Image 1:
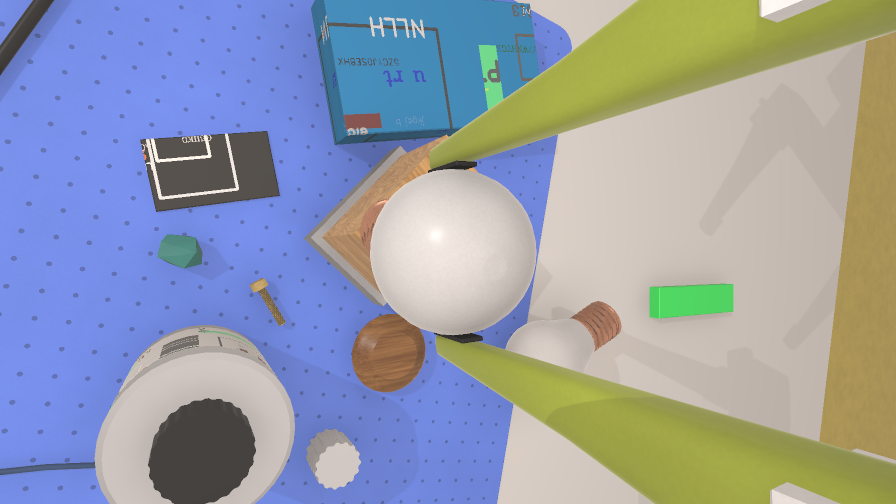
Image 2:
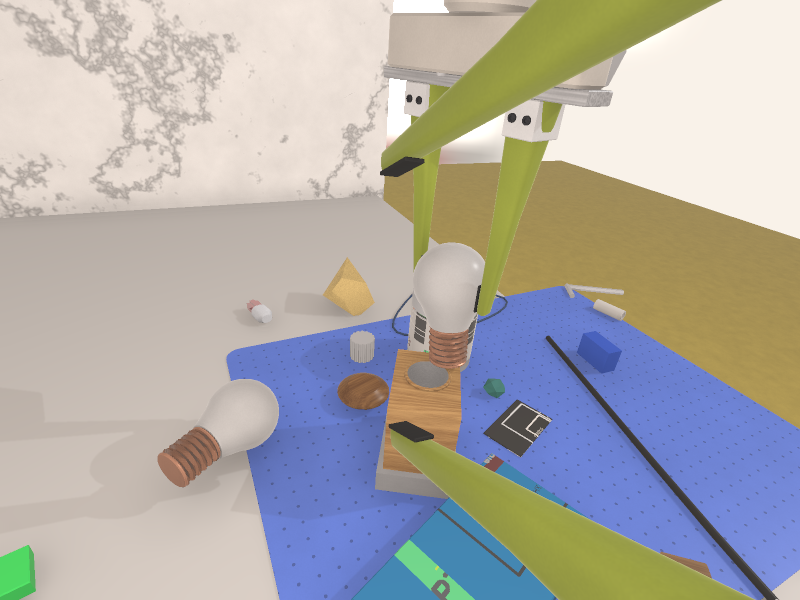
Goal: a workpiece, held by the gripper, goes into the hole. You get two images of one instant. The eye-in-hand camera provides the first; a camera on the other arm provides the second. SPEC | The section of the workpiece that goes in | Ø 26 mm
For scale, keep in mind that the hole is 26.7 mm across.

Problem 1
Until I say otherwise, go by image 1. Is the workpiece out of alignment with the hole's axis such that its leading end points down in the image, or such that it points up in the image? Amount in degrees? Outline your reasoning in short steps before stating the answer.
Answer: Leading end at (390, 230)
50 mm back along its center line: (444, 249)
If it were straight, that would be at (450, 223)
The difference has a component of 24.7 px down in the image
At about 3.28 px/mm, that's 24.7 / 3.28 = 7.5 mm
Its rear end leans asin(7.5 / 50) = 9° that way, so its leading end points up in the image
=> Up, 9°
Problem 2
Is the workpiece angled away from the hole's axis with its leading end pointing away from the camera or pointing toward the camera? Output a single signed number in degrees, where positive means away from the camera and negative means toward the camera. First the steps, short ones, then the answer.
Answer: Leading end at (390, 230)
50 mm back along its center line: (444, 249)
If it were straight, that would be at (450, 223)
The difference has a component of 7.5 px toward the camera
At about 2.89 px/mm, that's 7.5 / 2.89 = 2.6 mm
Its rear end leans asin(2.6 / 50) = 3° that way, so its leading end points away from the camera
=> 3
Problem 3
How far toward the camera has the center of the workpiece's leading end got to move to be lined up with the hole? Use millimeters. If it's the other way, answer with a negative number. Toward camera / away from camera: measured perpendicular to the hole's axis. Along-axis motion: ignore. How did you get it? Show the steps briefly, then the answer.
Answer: Image 1: leading end at (390, 230), hole at (431, 225)
Image 2: leading end at (447, 359), hole at (428, 374)
Let g be the gap along the axis, d the offset away from image 1's camera, and s the offset downward in image 1
s ≈ 0.0 mm
In image 1 it looks -16.4 mm out along the axis: 0.44 g + 0.9 d = -16.4
In image 2 it looks 11.2 mm out along the axis: 0.78 g - 0.5 d + 0.38 s = 11.2
Solving: g = 2.0 mm, d = -19.2 mm
=> -19.2
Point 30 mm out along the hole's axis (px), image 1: (467, 221)
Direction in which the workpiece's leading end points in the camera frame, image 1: [-0.44, -0.16, 0.89]
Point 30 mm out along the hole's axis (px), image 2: (433, 335)
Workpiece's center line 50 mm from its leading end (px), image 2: (450, 289)
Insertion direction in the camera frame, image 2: [-0.07, 0.87, 0.49]
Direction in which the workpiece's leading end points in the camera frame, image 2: [0.00, 0.93, 0.36]
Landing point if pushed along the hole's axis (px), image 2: (447, 362)
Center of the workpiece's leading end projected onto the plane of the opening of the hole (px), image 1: (388, 230)
